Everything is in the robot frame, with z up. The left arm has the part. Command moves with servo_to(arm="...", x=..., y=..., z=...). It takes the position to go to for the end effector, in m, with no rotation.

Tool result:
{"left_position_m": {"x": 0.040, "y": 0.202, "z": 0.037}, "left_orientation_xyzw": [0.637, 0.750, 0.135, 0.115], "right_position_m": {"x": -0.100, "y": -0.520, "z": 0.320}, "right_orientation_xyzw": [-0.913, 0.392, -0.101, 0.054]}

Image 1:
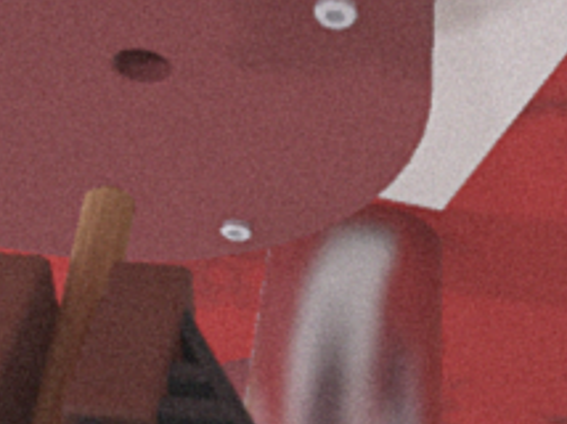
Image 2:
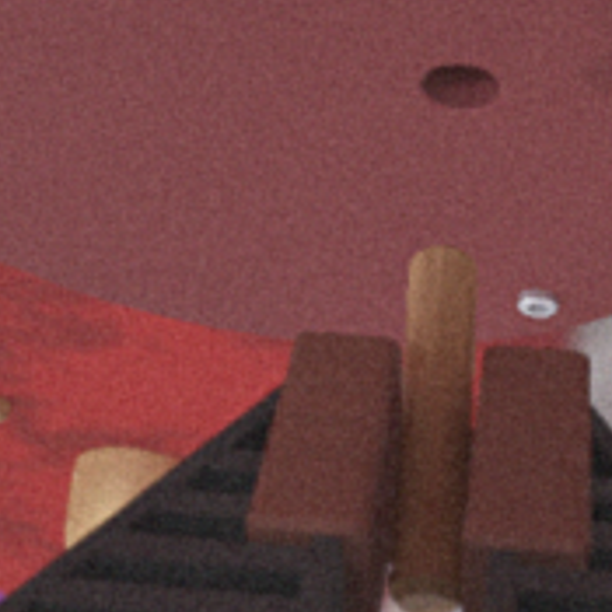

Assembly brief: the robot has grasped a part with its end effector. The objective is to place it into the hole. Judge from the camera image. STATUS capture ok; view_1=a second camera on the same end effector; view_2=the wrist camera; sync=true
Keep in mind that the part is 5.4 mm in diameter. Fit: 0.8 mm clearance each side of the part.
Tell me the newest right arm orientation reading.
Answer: [-0.913, 0.392, -0.101, 0.054]
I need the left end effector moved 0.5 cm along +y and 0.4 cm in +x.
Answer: servo_to(arm="left", x=0.044, y=0.207, z=0.037)
